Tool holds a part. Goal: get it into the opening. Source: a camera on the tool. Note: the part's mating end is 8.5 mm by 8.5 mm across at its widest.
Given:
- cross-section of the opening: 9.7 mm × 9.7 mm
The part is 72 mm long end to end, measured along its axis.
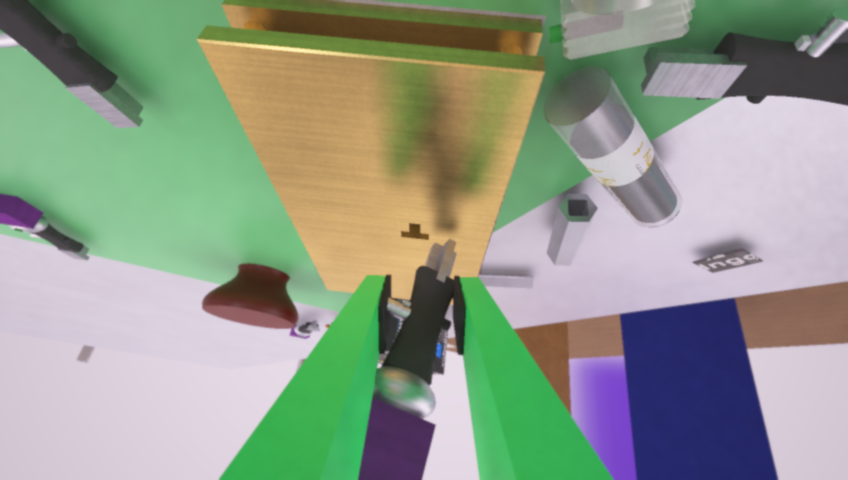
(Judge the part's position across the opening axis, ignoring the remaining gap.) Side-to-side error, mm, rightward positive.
11.5 mm
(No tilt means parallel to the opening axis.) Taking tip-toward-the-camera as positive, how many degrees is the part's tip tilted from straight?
-6.7 degrees
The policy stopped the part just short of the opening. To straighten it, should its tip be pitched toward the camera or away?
Its tip should be pitched toward the camera.
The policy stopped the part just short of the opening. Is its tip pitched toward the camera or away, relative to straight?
Its tip is pitched away from the camera.
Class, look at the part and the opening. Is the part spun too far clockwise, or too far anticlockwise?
clockwise
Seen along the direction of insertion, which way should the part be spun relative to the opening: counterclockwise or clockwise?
It should be spun counterclockwise.
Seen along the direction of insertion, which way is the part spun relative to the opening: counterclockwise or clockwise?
It's spun clockwise.
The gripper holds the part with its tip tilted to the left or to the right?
The tip is tilted to the right.
